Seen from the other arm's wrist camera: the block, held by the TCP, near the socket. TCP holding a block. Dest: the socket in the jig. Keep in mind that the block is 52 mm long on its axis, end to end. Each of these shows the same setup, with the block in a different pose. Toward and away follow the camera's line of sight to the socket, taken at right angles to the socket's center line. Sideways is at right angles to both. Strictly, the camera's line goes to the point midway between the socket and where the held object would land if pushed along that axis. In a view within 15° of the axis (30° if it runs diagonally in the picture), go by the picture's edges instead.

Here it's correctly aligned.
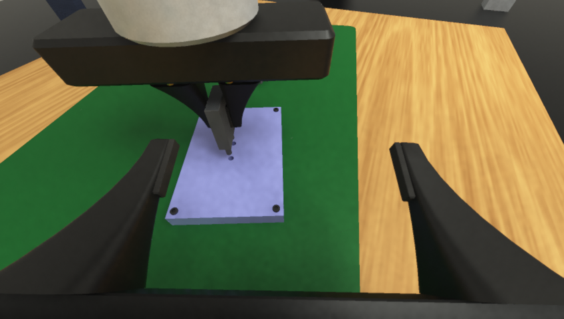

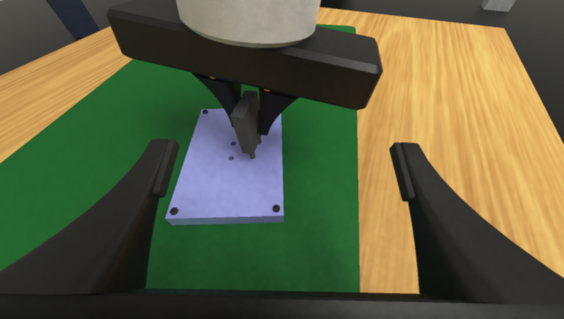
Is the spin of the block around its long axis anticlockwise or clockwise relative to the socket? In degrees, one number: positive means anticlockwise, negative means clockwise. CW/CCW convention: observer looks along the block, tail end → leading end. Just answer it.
-15

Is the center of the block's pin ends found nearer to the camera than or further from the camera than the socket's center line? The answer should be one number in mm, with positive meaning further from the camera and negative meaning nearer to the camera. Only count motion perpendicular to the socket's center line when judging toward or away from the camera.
-8.0

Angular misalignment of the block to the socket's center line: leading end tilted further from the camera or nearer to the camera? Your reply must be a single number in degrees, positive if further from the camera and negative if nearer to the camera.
-1
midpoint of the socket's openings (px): [232, 150]

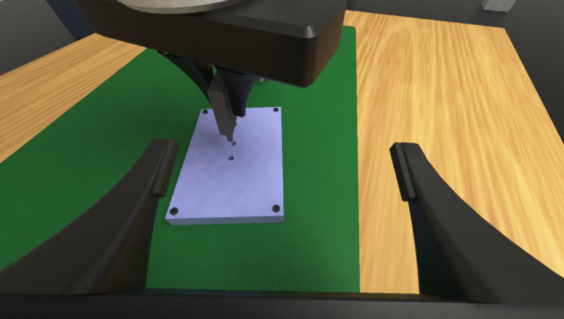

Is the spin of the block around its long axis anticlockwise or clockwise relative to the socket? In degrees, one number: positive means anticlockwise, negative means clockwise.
-3

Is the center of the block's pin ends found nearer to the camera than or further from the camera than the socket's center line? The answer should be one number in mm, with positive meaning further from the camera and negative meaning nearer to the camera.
4.3
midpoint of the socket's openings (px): [232, 150]

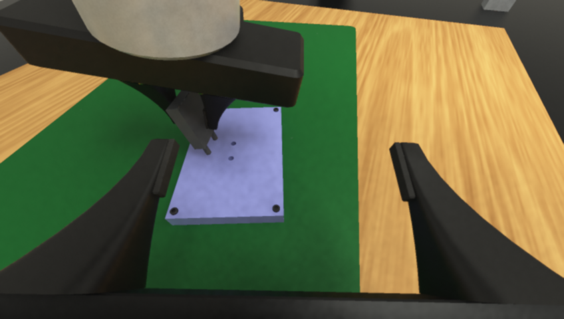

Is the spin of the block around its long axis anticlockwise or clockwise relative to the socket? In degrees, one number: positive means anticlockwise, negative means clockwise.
-8

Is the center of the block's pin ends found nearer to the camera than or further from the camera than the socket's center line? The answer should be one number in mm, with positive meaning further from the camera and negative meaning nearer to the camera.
8.3

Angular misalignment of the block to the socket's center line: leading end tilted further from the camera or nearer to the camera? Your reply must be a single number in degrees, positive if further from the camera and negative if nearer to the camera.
-7
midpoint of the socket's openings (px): [232, 150]

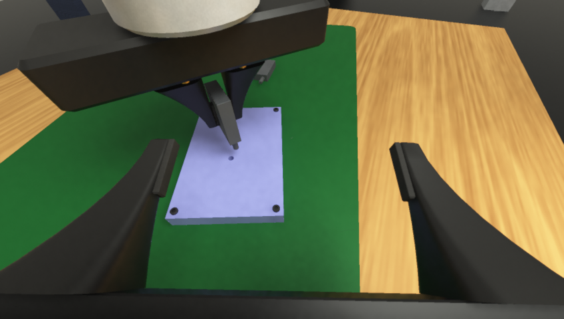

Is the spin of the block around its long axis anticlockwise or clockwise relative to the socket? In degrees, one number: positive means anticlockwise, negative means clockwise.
28

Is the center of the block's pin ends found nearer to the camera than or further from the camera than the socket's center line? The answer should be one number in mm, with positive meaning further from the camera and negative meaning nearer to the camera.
1.3
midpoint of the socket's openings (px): [232, 150]

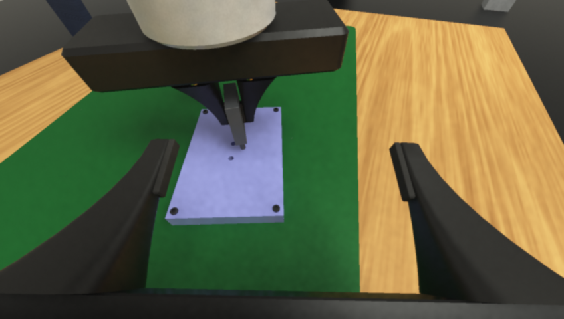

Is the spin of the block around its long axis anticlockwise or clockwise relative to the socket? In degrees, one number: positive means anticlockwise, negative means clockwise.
10

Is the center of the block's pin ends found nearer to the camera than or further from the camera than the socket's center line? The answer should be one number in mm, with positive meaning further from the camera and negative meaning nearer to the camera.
6.1

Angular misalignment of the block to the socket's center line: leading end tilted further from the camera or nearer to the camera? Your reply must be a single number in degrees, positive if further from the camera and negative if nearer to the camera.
2
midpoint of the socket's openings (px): [232, 150]

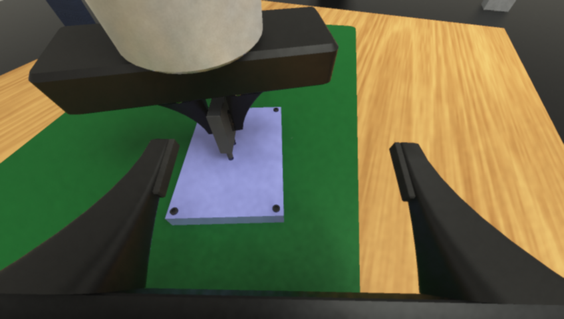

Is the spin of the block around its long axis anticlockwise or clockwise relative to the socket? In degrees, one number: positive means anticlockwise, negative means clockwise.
0

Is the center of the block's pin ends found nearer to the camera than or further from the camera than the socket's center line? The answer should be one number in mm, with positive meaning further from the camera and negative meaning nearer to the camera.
0.0

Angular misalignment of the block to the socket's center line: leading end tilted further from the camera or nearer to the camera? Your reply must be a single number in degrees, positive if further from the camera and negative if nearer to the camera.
0
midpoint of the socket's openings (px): [232, 150]

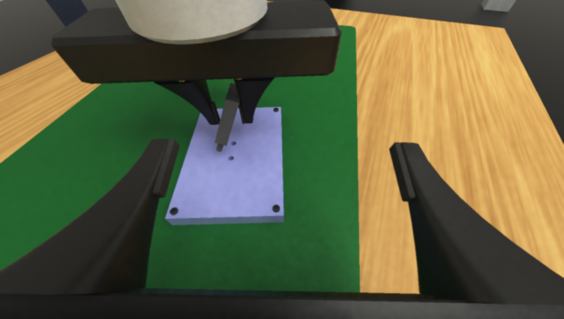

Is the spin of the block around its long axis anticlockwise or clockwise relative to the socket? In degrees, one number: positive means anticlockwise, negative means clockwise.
1

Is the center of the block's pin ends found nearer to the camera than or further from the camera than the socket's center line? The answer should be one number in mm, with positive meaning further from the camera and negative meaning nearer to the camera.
4.6

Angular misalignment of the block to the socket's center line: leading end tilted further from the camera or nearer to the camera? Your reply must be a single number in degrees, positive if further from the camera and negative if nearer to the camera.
-1
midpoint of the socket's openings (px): [232, 150]
